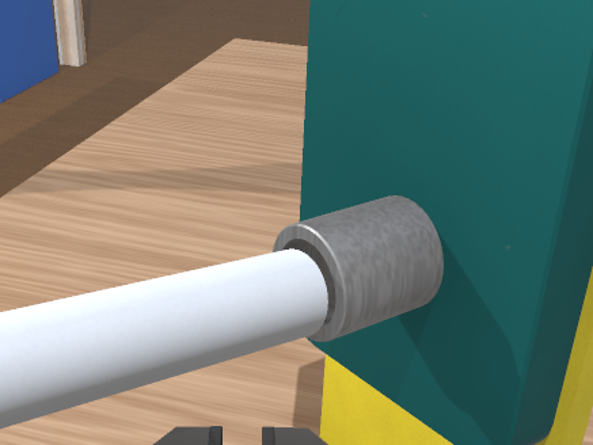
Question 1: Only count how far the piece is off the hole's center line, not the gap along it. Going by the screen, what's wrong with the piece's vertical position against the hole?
It's low

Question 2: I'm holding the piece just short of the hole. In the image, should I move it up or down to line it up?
up

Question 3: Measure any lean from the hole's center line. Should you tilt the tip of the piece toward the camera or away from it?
toward

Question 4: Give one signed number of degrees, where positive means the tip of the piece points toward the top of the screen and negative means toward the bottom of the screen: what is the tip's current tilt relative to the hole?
-3
